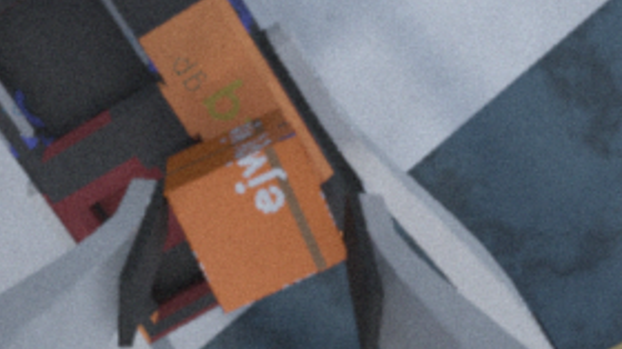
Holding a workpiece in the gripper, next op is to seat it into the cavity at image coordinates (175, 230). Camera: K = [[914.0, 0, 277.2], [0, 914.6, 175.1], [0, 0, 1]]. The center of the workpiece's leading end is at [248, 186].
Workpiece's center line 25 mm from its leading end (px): [259, 225]
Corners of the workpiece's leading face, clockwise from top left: [167, 158], [278, 107], [326, 214], [218, 263]
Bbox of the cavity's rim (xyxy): [85, 145, 264, 311]
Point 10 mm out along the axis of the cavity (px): [169, 251]
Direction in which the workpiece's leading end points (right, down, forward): [-0.10, -0.22, 0.97]
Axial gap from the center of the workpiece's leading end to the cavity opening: 2.1 mm
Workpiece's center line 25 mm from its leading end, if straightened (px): [243, 237]
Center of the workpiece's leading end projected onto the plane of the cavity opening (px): [248, 182]

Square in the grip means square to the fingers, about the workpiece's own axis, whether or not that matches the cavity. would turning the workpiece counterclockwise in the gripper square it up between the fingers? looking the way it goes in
no

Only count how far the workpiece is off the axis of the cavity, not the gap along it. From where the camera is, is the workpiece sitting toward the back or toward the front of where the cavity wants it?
front

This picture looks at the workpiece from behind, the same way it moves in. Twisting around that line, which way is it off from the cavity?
Clockwise.

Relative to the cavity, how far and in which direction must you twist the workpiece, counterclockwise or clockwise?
Twist it 8° counterclockwise.

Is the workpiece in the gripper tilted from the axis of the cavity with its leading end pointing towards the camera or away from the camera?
Away
